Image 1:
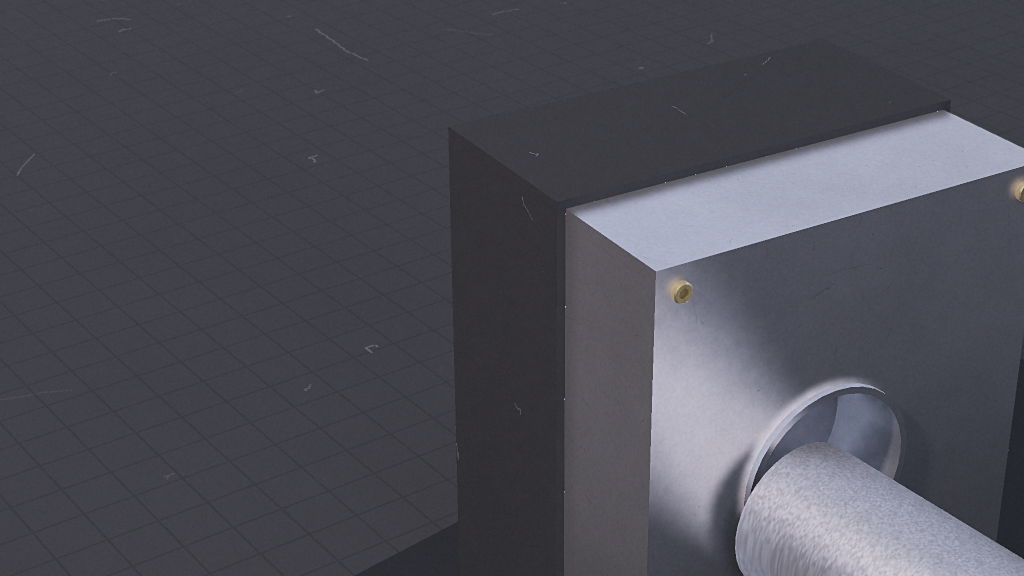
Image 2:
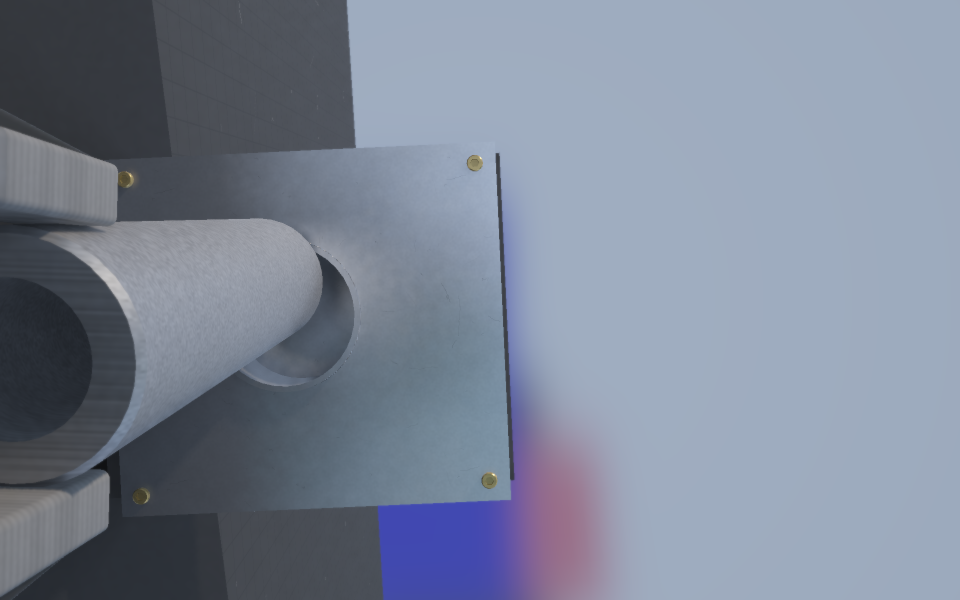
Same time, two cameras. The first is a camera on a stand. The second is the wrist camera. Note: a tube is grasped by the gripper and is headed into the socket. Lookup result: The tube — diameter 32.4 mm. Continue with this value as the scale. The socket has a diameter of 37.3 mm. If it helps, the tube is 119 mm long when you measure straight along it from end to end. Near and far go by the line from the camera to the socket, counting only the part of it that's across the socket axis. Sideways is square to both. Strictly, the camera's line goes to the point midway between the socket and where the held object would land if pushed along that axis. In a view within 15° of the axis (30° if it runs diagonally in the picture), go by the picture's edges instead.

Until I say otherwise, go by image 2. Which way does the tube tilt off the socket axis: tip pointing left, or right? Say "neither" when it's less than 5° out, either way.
neither
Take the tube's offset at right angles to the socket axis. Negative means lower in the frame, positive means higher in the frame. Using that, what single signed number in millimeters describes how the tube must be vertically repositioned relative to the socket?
-9.1 mm
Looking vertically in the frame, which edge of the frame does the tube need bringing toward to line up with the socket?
The bottom edge
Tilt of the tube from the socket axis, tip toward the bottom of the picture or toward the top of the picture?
up
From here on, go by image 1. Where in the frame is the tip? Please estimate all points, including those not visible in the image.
(796, 515)
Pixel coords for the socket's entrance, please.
(829, 476)
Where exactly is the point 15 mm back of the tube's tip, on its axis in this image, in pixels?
(848, 549)
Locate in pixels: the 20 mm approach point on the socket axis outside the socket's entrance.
(894, 524)
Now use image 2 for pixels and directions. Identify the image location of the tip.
(260, 280)
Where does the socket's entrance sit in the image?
(283, 315)
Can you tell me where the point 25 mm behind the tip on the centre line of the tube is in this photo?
(232, 289)
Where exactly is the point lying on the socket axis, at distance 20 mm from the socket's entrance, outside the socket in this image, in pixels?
(263, 318)
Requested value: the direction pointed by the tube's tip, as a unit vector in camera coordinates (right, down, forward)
[-0.01, -0.10, 0.99]
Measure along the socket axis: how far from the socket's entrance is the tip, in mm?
1.6 mm
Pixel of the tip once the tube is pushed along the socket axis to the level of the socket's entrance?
(262, 280)
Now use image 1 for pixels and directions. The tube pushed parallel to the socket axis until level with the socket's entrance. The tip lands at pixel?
(791, 511)
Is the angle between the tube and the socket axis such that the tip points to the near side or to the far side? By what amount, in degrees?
3° to the near side
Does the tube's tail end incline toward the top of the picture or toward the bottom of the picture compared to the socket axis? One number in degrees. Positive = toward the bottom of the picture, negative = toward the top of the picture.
-4
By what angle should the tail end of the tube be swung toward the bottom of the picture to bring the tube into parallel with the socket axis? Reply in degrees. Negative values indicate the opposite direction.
+4
